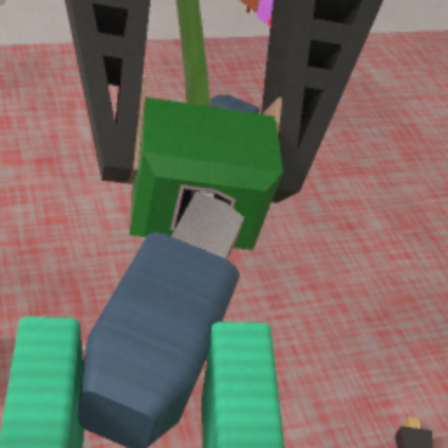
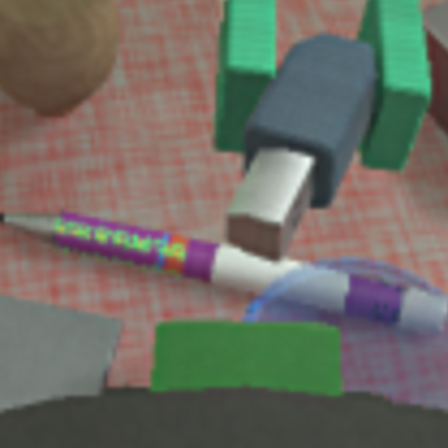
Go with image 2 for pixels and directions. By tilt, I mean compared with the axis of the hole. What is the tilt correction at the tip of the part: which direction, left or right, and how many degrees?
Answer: Right, 20.5°

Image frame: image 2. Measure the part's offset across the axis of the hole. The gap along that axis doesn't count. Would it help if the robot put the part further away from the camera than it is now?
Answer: Yes

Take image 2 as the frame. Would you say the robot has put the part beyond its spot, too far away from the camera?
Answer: No
